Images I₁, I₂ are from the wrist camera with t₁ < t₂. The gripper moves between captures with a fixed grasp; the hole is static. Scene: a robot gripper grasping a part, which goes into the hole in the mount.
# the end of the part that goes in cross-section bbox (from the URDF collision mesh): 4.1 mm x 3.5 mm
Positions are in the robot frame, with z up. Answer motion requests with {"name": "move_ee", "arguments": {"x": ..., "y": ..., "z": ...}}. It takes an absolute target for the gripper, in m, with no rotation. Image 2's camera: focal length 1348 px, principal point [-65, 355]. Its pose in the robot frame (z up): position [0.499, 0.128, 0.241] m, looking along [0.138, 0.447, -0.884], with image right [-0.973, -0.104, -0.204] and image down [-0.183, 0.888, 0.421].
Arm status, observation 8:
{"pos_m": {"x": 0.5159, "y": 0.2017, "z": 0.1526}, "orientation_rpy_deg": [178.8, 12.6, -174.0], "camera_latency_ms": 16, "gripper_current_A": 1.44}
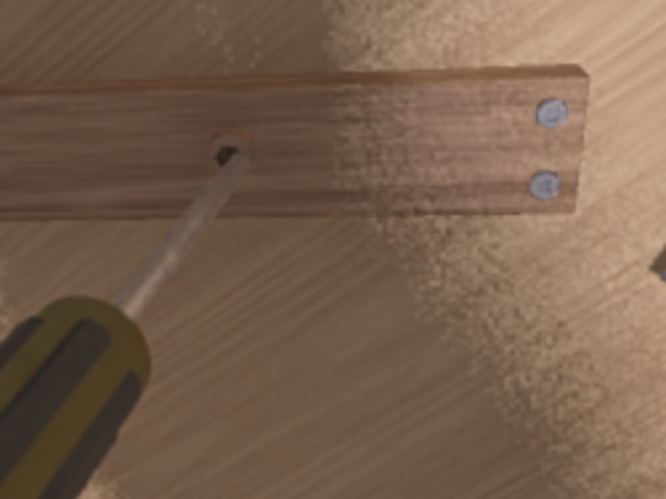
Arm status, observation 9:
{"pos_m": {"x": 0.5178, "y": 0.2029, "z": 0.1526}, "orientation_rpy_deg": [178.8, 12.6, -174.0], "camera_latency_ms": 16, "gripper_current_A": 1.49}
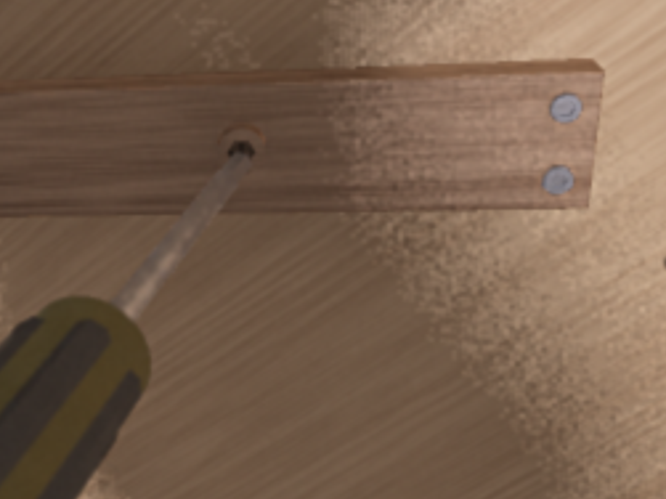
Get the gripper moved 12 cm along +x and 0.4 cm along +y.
{"name": "move_ee", "arguments": {"x": 0.6378, "y": 0.2069, "z": 0.1526}}
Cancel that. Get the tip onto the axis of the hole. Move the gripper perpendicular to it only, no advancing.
{"name": "move_ee", "arguments": {"x": 0.5180, "y": 0.2012, "z": 0.1526}}
